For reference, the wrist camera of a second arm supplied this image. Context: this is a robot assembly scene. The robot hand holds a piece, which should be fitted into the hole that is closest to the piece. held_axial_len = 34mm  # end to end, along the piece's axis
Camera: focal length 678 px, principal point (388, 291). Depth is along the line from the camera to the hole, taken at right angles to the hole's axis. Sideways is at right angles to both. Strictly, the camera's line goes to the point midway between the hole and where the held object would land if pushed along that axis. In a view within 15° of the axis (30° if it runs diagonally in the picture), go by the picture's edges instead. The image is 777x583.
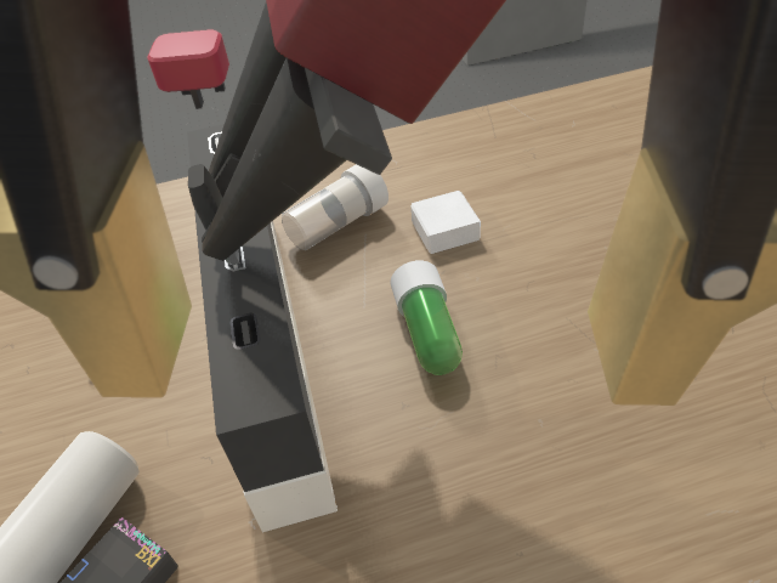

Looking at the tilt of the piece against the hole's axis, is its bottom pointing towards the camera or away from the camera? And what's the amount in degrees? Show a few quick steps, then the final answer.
Bottom at (232, 252)
30 mm back along its center line: (200, 185)
If it were straight, that would be at (209, 184)
The difference has a component of 2.4 px away from the camera
At about 1.82 px/mm, that's 2.4 / 1.82 = 1.3 mm
Its upper end leans asin(1.3 / 30) = 2° that way, so its bottom points towards the camera
Answer: Towards, 2 degrees
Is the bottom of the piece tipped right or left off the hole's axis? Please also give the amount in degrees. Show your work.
Bottom at (232, 252)
30 mm back along its center line: (200, 185)
If it were straight, that would be at (209, 184)
The difference has a component of 9.0 px left
At about 3.18 px/mm, that's 9.0 / 3.18 = 2.8 mm
Its upper end leans asin(2.8 / 30) = 5° that way, so its bottom points right
Answer: Right, 5 degrees
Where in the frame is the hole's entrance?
(233, 255)
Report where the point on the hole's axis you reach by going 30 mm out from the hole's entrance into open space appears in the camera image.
(210, 188)
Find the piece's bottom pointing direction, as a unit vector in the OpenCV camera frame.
[0.18, 0.68, 0.71]
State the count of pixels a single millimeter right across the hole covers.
2.9
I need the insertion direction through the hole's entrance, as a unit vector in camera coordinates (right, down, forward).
[0.08, 0.68, 0.72]
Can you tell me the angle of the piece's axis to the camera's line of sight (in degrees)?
52 degrees
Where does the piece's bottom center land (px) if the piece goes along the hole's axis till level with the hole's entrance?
(233, 255)
